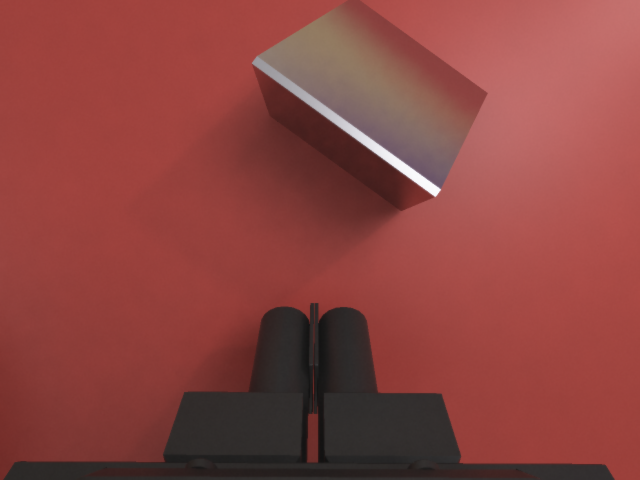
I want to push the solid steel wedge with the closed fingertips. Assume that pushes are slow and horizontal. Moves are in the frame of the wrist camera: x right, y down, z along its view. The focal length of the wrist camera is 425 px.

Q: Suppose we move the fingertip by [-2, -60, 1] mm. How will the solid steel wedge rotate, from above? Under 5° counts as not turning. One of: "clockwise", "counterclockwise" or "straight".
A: clockwise
